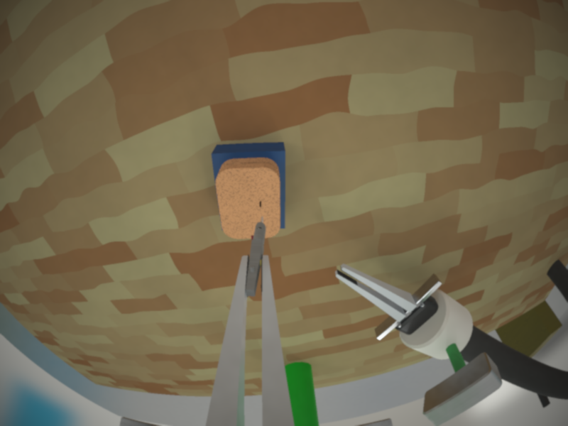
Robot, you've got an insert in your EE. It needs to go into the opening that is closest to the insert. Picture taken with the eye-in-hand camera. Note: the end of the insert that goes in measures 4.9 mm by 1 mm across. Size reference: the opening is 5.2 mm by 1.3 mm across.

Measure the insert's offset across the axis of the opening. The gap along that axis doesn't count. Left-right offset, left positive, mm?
-1.6 mm
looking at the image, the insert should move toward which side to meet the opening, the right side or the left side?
the left side
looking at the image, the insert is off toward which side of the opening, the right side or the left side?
the right side
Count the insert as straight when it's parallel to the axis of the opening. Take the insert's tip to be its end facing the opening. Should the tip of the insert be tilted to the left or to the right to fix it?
The tip should be tilted to the left.
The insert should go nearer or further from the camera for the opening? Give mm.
Nearer, 4.8 mm.
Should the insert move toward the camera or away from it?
toward
